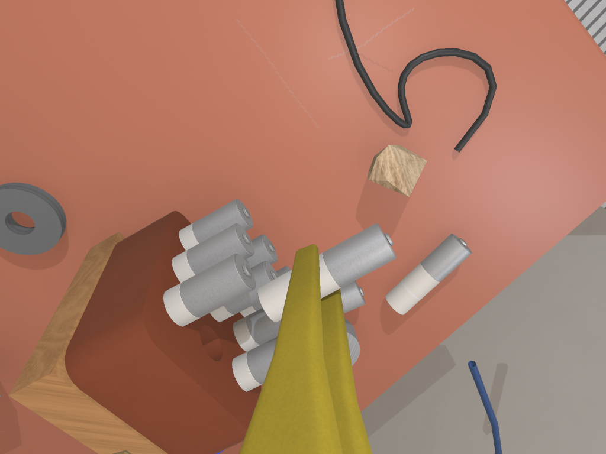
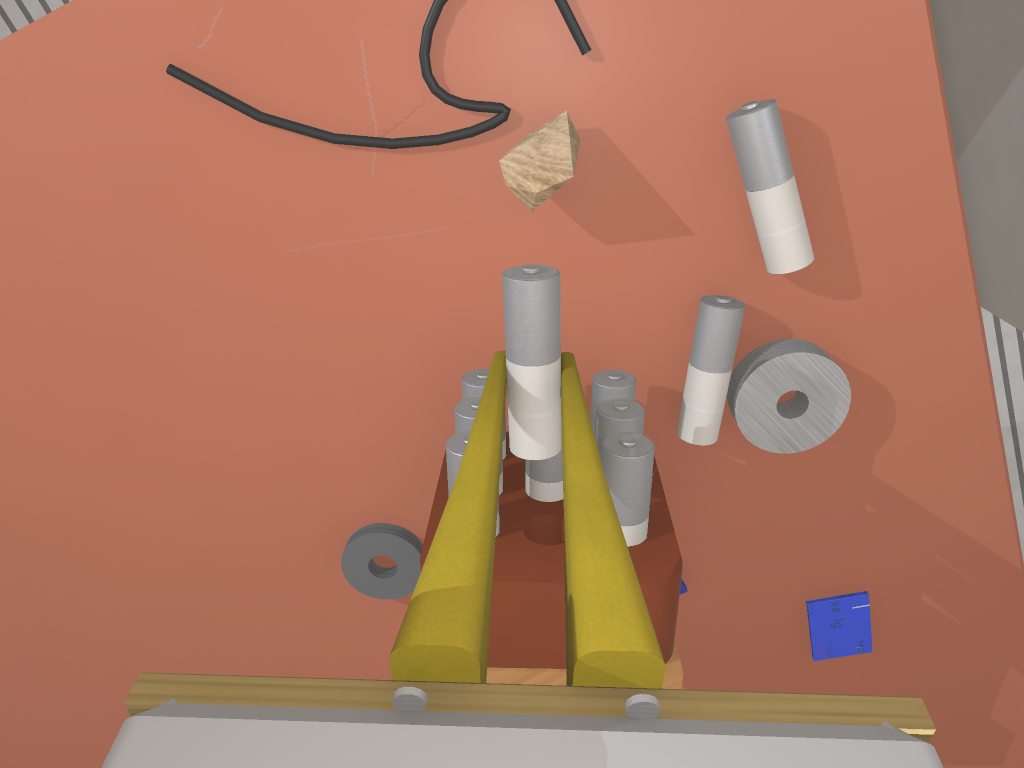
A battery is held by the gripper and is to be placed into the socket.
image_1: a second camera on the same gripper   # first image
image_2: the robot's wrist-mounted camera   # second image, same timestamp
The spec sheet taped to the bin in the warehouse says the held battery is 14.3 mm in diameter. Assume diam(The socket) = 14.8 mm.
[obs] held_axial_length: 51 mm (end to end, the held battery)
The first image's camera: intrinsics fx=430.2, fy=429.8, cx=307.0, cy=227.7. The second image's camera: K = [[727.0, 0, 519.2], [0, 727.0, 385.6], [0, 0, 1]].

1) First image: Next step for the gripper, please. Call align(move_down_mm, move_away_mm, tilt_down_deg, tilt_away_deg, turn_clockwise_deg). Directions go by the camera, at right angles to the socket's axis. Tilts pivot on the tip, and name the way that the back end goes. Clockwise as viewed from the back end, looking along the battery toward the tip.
align(3.2, 2.3, 1, 1, 0)
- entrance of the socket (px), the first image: (211, 342)
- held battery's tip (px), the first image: (267, 305)
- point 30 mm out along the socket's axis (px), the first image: (279, 308)
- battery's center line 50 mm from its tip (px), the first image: (387, 240)
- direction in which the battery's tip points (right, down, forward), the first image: [-0.86, 0.49, 0.16]
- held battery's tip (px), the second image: (535, 447)
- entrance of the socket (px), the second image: (548, 529)
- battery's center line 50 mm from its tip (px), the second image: (531, 271)
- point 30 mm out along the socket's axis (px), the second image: (549, 439)
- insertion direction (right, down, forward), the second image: [0.01, 0.90, 0.43]
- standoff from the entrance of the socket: 27.3 mm
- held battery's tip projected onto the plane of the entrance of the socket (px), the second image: (535, 529)
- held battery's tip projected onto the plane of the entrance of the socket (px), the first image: (205, 336)
